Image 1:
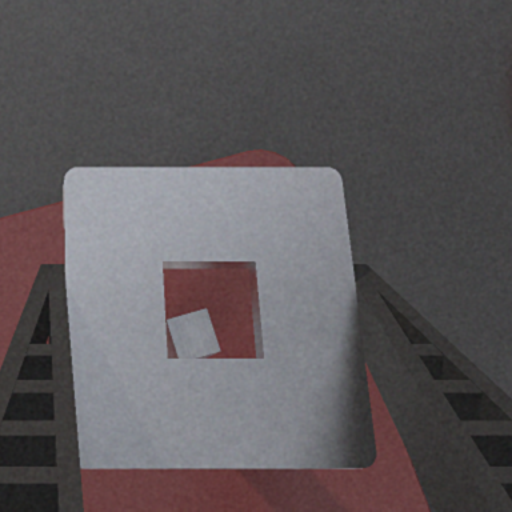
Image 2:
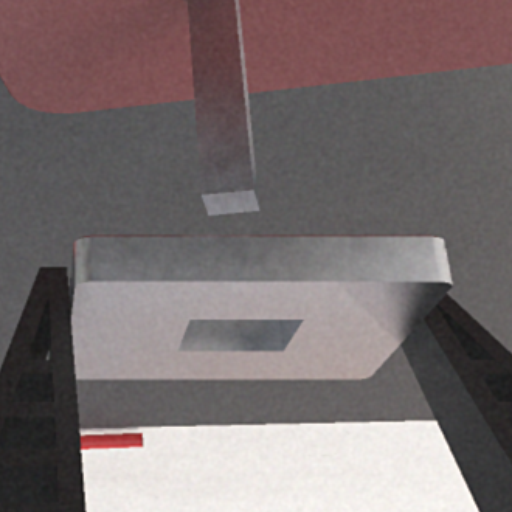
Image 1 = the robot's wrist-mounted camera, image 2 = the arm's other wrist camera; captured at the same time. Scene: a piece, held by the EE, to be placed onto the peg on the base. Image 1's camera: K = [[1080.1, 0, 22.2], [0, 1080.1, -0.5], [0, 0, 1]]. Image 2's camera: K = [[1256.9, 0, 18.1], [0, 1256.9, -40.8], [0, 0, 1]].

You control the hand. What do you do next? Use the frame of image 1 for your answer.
Turn the piece 15.4 deg counterclockwise, as seen from its tail end. Then guide it straight on.
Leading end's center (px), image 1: [206, 314]
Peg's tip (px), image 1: [193, 335]
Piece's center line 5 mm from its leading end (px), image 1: [211, 309]
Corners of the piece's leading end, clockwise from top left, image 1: [62, 176], [331, 176], [367, 469], [67, 469]
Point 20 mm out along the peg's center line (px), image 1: [214, 321]
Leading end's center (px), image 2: [234, 293]
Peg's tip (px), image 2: [230, 203]
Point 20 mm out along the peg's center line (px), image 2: [243, 347]
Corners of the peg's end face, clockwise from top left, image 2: [201, 195], [253, 190], [259, 210], [208, 215]
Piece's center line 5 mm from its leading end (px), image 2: [237, 330]
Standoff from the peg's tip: 12.1 mm
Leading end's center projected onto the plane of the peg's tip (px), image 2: [227, 208]
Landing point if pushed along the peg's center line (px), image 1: [194, 323]
